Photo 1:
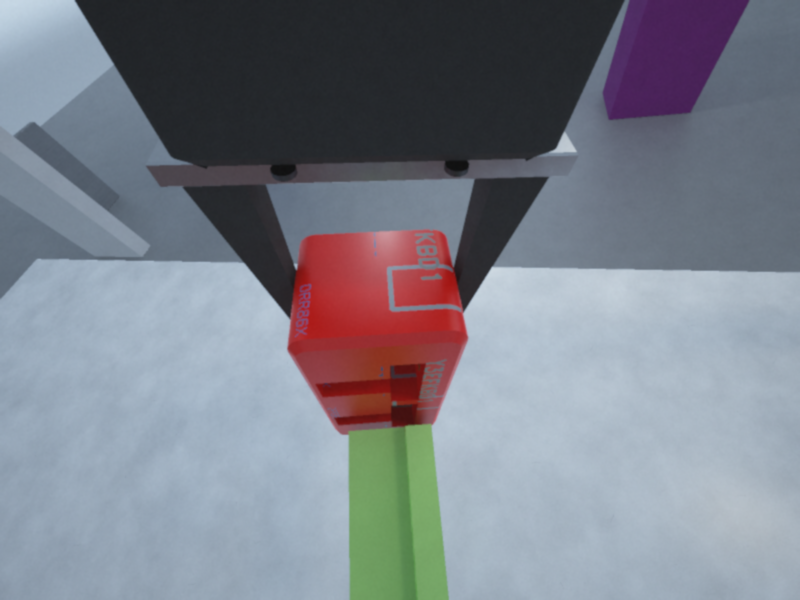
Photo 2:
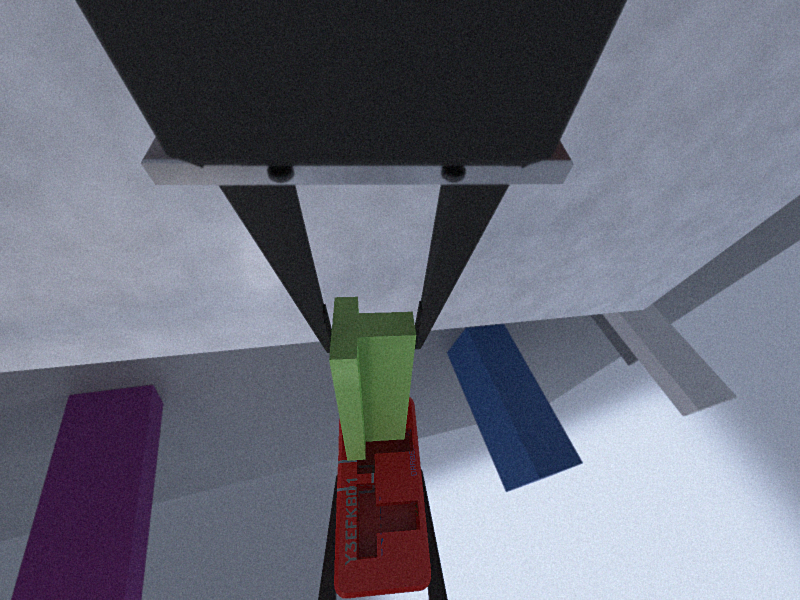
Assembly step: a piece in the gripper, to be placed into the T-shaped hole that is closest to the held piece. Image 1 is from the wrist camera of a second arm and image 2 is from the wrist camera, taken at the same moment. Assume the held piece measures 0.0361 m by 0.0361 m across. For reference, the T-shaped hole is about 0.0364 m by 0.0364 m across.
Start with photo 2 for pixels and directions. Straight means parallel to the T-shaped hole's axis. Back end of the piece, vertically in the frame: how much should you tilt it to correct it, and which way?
11°, down
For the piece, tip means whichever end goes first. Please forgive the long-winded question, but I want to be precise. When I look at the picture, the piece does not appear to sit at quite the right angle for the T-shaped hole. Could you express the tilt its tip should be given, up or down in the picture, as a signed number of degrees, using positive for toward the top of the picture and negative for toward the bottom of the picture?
+11°
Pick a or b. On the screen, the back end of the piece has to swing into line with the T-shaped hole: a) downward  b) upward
a
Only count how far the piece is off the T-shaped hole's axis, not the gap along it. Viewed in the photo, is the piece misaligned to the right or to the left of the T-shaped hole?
Left
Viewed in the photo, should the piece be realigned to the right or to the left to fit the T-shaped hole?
Right
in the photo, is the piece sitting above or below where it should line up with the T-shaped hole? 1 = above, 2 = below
1
